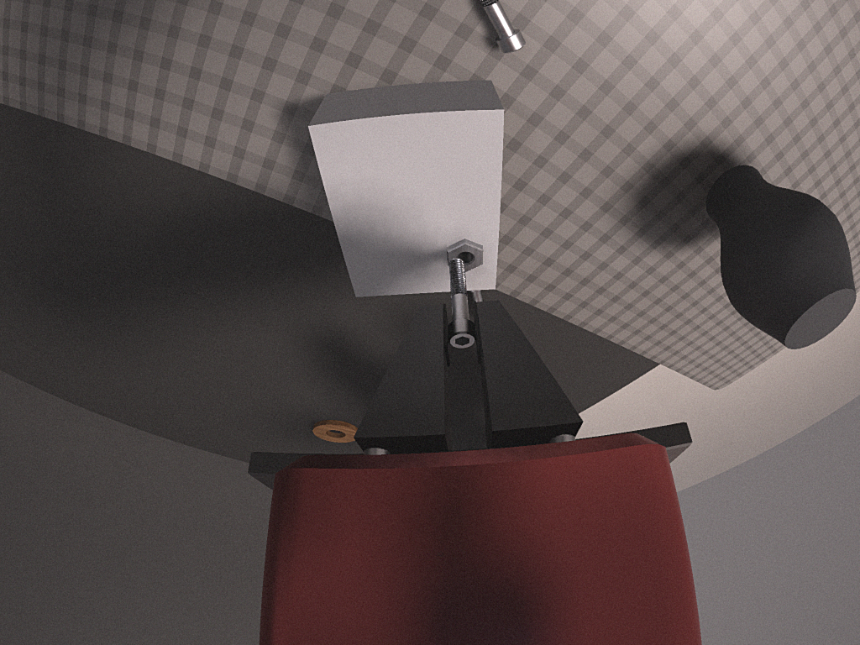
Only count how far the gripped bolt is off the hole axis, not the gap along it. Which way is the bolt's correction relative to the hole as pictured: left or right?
Right

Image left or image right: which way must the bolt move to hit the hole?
Image right

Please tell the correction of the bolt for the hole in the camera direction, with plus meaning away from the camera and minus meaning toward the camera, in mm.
+1.5 mm

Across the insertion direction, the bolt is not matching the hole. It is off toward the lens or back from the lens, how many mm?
Toward the lens, 1.5 mm.

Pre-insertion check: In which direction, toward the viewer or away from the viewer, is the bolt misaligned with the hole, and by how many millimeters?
Toward the viewer, 1.5 mm
